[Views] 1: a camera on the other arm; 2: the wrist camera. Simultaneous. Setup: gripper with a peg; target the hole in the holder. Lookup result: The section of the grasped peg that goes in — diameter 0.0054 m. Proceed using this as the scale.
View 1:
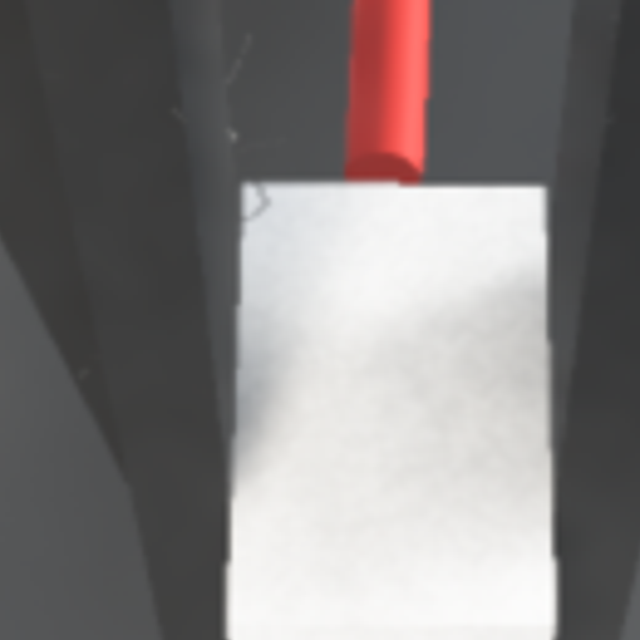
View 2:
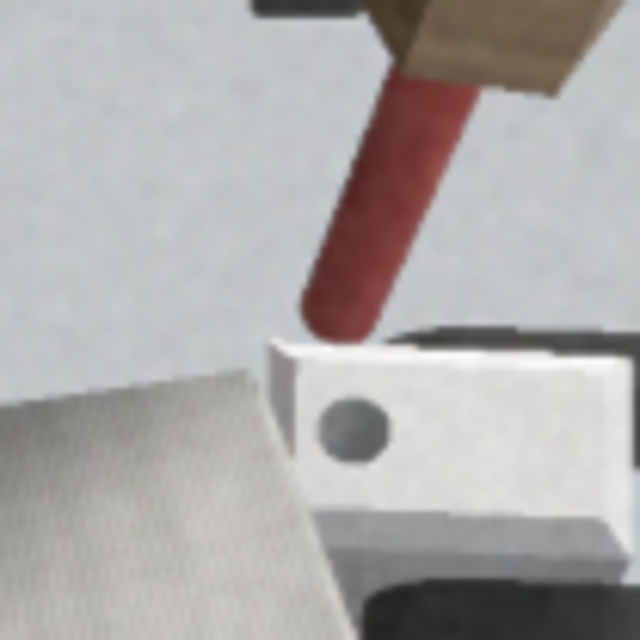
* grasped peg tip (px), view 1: [383, 177]
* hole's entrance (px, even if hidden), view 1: [396, 414]
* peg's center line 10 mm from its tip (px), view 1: [388, 50]
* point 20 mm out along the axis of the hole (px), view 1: [397, 177]
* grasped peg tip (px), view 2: [338, 311]
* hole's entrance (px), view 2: [354, 430]
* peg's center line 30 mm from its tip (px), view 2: [443, 59]
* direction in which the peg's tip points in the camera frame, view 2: [-0.26, 0.36, 0.90]
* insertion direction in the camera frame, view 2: [-0.09, 0.34, 0.94]
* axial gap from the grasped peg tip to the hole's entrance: 22 mm
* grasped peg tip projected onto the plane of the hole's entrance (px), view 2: [331, 442]
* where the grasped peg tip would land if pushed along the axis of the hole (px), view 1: [380, 431]
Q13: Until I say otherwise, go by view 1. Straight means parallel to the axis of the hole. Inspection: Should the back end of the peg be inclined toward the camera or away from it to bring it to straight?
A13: The back end should be inclined 9.7° away from the camera.
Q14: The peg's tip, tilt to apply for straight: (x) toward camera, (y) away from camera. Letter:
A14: x
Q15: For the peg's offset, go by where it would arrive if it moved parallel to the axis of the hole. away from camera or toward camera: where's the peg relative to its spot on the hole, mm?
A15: away from camera, 2 mm
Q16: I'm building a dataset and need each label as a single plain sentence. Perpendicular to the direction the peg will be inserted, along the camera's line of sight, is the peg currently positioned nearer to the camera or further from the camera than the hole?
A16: It is positioned further from the camera.
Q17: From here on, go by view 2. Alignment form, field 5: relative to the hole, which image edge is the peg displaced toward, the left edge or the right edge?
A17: Left edge
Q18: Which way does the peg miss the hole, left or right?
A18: left
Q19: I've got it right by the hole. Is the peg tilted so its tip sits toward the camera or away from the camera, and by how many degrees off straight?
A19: Tip toward the camera, 2.2°
